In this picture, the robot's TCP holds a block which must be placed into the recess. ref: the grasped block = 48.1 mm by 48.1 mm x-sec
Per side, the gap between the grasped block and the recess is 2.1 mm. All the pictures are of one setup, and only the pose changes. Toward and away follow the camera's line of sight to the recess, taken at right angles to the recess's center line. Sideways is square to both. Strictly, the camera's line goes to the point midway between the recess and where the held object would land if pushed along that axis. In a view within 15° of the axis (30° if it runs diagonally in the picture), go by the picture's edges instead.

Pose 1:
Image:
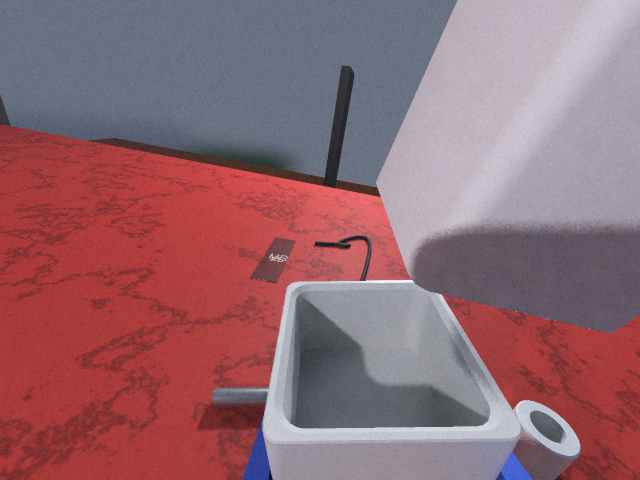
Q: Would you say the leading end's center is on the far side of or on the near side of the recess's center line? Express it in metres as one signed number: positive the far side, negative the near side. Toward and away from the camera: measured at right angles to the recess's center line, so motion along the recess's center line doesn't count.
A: 0.0102
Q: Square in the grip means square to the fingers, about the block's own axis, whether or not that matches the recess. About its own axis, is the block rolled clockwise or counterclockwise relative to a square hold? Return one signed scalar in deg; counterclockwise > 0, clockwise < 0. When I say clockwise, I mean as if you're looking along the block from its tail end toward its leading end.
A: 17
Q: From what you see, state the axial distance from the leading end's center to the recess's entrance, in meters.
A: 0.0330

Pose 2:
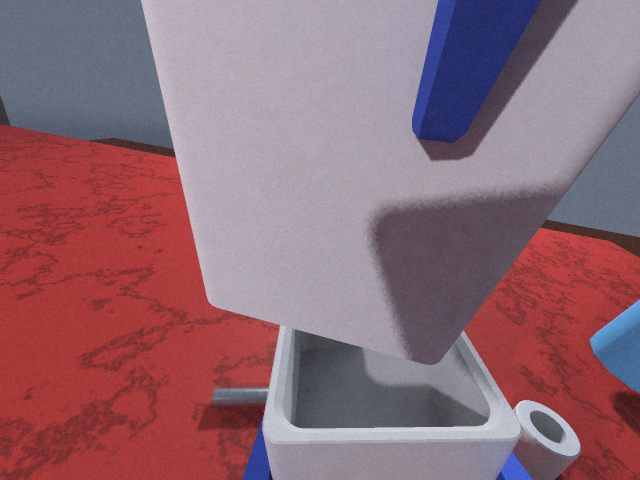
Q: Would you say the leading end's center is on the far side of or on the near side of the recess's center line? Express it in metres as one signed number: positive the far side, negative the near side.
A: -0.0039
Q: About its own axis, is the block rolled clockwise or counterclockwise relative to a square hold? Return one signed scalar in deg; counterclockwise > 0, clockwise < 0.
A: -13
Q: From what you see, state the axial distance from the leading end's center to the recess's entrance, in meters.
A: 0.0308

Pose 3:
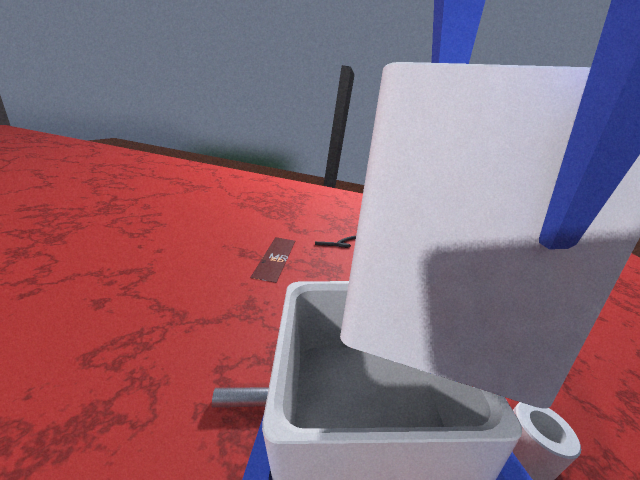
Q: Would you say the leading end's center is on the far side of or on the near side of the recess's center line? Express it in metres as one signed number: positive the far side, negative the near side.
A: 0.0073
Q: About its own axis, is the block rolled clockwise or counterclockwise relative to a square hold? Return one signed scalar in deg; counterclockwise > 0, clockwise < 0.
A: -20
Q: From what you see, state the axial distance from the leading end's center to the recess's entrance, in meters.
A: 0.0057

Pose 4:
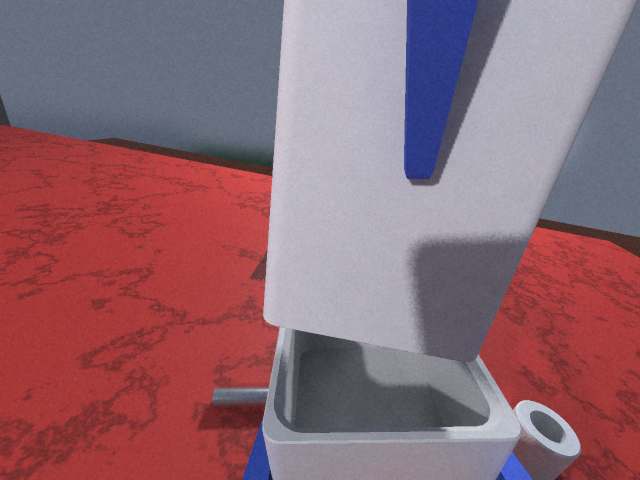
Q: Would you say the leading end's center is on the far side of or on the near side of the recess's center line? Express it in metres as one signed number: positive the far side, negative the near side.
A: 0.0015
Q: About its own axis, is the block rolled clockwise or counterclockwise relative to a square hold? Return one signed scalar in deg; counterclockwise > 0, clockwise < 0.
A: 2
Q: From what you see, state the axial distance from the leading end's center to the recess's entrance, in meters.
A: 0.0175

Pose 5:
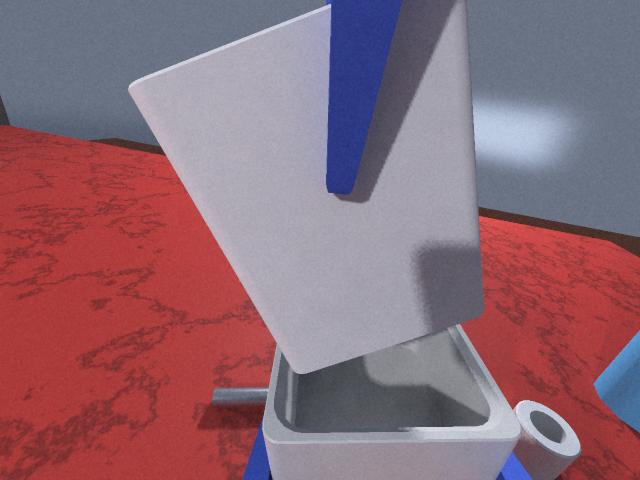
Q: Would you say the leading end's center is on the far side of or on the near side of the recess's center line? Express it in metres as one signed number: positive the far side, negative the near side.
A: 0.0045
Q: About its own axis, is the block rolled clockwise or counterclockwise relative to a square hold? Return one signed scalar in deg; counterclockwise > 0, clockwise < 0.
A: 6
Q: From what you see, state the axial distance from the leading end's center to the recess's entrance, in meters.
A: 0.0160

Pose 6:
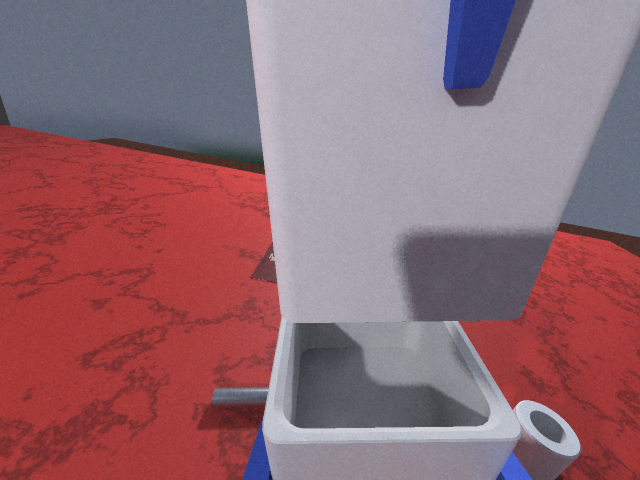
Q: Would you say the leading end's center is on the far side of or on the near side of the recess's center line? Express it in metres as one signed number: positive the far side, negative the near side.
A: 0.0000
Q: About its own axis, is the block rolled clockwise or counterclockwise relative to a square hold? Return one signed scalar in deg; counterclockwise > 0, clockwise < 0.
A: 0
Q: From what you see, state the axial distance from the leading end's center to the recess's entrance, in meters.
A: 0.0288

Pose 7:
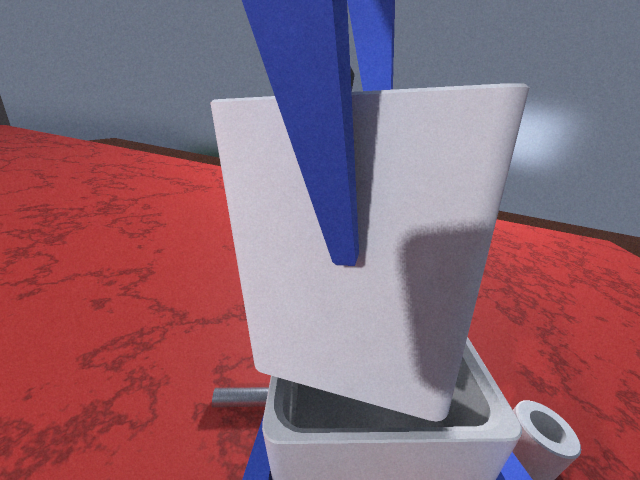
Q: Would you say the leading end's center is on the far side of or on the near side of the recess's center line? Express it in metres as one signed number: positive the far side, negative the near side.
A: -0.0011
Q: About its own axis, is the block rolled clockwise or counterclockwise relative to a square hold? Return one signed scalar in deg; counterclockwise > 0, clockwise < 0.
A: 0
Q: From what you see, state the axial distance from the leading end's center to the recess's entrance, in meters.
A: 0.0040

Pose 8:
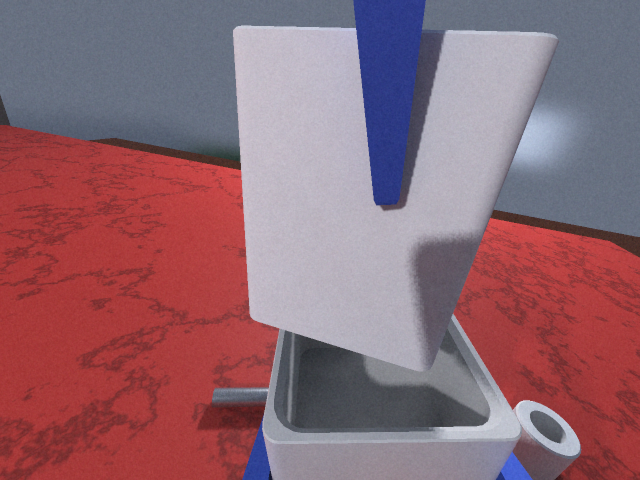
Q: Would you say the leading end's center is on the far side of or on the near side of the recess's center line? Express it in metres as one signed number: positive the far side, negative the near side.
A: 0.0062
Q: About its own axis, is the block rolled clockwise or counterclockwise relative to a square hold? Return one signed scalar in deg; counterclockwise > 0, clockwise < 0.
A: -10
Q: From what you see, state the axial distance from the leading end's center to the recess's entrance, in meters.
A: 0.0128
